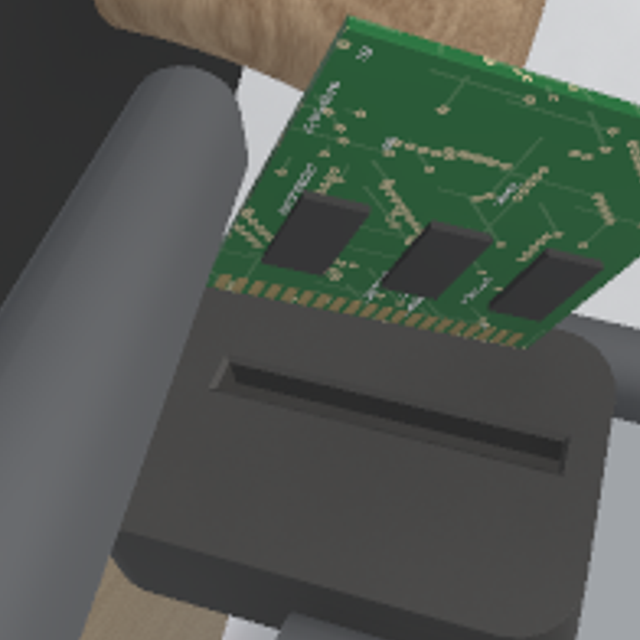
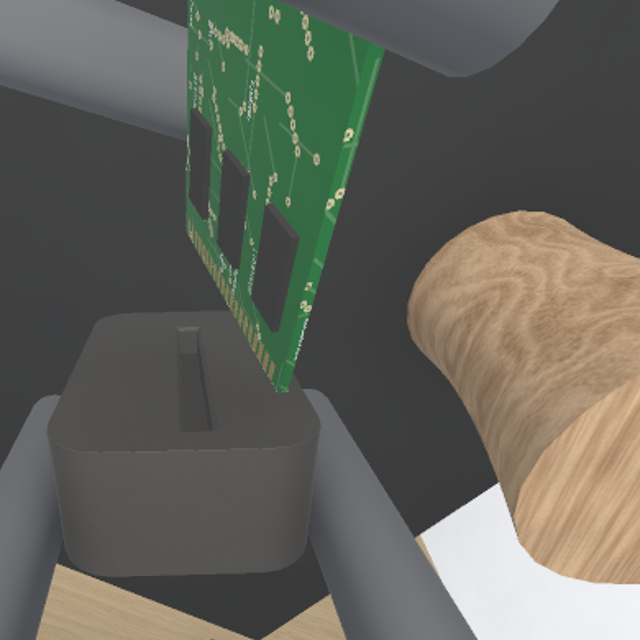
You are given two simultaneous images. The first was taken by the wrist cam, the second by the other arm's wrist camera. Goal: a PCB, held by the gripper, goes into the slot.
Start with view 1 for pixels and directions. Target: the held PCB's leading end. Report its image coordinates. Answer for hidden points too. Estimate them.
(373, 313)
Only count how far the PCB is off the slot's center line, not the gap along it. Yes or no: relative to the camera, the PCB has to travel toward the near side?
Yes
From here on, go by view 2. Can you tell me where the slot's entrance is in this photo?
(192, 366)
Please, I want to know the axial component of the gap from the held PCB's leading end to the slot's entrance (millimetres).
11.0 mm
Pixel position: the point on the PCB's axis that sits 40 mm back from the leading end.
(258, 18)
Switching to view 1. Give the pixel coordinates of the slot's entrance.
(385, 411)
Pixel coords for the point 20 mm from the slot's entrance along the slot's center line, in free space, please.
(372, 324)
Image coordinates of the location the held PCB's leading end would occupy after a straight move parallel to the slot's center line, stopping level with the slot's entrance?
(380, 360)
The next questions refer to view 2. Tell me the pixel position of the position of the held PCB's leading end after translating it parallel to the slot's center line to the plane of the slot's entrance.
(227, 359)
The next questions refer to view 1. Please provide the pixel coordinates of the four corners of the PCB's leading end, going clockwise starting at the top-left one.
(205, 274), (523, 337), (523, 349), (203, 286)
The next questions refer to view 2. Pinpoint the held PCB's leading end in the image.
(229, 300)
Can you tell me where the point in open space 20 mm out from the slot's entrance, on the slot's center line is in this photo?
(191, 250)
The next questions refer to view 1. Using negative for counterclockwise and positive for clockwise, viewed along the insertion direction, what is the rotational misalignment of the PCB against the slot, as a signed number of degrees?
-16.6°
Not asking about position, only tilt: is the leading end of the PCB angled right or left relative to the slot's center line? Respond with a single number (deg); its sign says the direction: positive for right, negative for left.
-24.4
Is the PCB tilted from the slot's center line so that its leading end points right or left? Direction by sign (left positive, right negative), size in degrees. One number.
24.4
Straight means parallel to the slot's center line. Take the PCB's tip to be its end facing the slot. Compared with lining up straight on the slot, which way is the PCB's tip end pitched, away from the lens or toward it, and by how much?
Away from the lens, 12.5°
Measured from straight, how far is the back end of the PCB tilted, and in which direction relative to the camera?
12.5°, toward the camera
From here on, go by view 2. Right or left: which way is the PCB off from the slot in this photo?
It's off to the right.
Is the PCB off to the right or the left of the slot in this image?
The right
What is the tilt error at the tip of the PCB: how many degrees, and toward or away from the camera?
27.1° away from the camera
